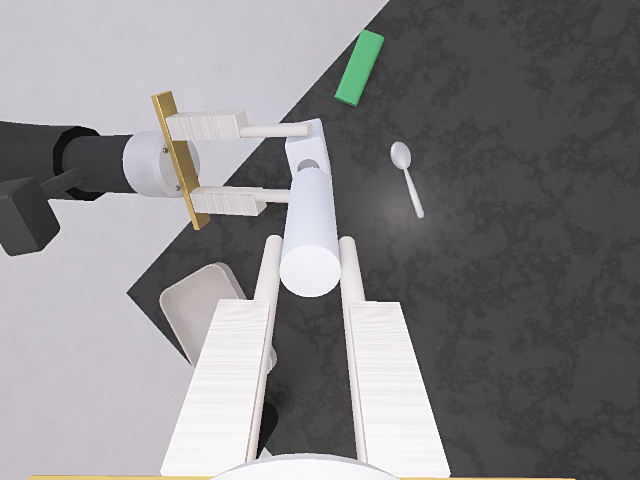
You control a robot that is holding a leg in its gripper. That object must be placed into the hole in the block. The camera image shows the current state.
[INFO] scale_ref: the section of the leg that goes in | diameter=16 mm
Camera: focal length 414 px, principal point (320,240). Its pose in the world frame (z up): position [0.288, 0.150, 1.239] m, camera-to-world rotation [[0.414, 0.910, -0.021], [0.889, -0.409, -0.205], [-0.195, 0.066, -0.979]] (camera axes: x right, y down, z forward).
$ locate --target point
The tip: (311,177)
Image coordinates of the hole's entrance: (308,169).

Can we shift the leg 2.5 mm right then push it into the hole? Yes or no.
No. That move goes the wrong way. Shift the leg 2.5 mm left. Then guide it straight in.

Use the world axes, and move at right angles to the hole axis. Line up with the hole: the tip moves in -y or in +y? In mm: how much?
-y, 2.2 mm

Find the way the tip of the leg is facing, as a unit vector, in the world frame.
[-0.45, 0.00, -0.89]

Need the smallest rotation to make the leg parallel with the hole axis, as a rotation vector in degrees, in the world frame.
[0, 0, 0]

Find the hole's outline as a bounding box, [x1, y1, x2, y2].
[297, 159, 319, 180]

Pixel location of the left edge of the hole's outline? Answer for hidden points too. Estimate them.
(297,169)

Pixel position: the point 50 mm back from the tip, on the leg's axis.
(311,205)

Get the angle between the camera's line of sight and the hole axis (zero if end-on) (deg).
18 degrees

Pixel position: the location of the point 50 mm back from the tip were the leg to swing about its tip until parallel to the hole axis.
(311,205)

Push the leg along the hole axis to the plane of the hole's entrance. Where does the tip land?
(312,170)

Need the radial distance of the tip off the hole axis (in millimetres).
2.5 mm
